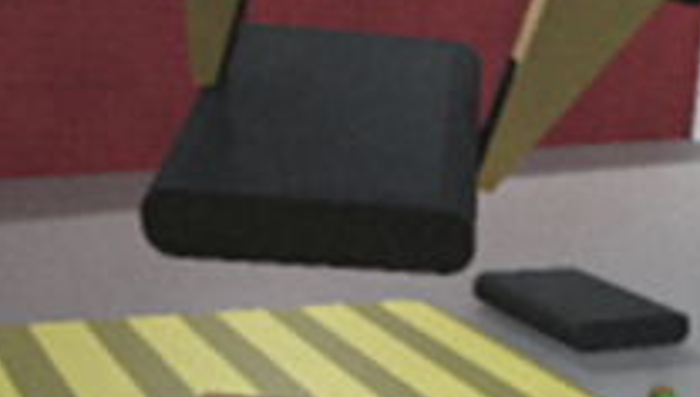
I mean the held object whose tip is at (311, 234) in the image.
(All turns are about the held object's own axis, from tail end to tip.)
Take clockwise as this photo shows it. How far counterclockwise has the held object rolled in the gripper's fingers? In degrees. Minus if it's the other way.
18.4
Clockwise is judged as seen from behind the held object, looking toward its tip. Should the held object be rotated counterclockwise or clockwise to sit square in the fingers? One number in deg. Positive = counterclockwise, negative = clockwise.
18.4
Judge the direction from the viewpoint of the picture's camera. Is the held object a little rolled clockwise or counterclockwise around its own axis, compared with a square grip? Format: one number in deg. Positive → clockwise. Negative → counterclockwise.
-18.4
